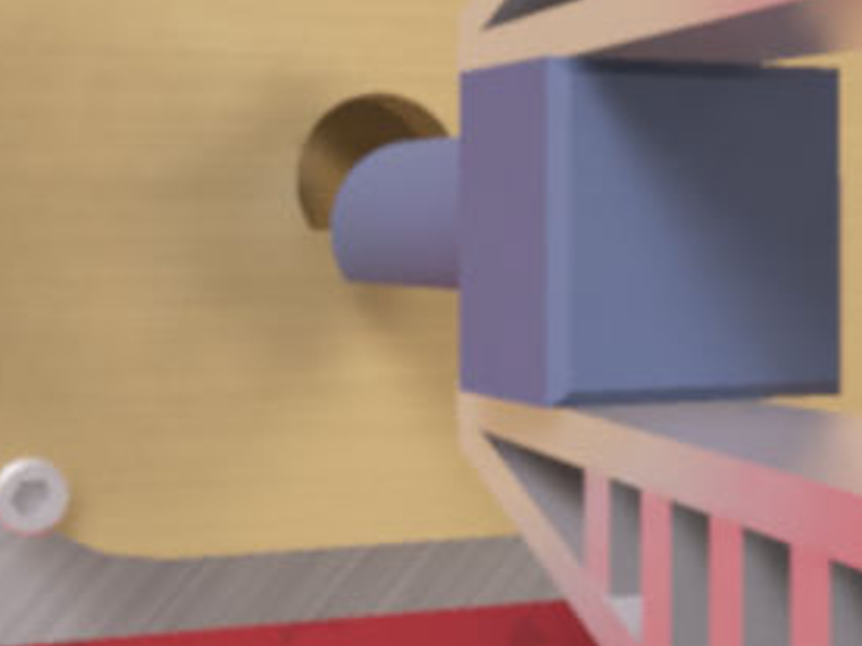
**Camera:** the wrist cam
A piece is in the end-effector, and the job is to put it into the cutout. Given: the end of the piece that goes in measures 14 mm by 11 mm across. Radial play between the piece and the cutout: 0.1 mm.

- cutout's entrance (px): [380, 180]
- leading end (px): [414, 230]
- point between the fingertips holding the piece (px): [522, 230]
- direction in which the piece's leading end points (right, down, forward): [-0.41, 0.00, 0.91]
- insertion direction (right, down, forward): [-0.37, 0.00, 0.93]
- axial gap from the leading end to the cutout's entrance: 4.1 mm
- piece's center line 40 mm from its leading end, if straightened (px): [644, 234]
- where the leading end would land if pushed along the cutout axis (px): [396, 229]
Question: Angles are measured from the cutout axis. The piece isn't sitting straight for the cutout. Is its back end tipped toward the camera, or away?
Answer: Away
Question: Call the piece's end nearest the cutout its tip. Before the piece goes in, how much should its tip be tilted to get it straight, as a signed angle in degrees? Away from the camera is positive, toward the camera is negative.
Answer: +2.2°
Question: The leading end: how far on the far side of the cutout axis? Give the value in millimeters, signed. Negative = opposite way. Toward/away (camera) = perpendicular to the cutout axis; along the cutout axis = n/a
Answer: 1.3
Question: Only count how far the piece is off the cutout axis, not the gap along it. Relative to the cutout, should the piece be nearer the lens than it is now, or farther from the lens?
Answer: Nearer
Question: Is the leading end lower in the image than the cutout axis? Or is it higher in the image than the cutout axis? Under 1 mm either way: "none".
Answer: lower
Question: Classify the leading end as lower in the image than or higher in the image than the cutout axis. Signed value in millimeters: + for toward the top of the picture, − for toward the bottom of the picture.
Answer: -4.1
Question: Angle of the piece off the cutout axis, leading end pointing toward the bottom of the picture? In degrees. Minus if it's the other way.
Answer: 0.2
